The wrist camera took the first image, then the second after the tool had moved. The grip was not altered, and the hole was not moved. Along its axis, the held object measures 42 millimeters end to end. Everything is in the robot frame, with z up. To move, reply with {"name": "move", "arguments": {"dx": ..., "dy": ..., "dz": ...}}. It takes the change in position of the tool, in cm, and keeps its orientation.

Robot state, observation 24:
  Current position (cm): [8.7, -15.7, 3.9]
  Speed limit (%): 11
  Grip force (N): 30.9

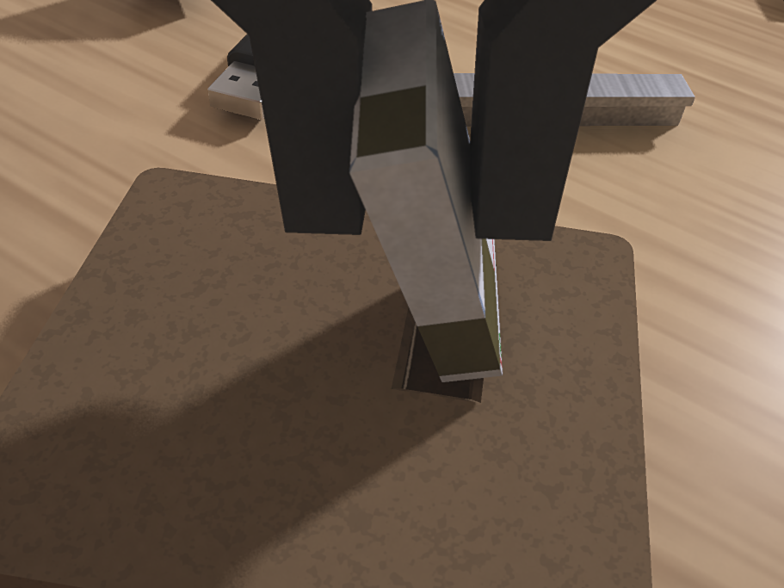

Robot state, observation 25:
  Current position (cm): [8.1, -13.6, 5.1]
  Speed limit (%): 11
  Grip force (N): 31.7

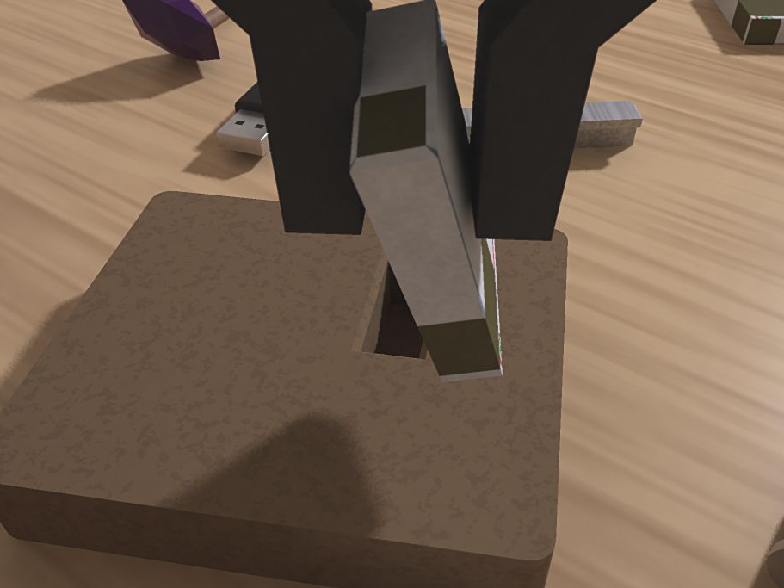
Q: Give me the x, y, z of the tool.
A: [8.1, -13.6, 5.1]
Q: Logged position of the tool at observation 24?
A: [8.7, -15.7, 3.9]
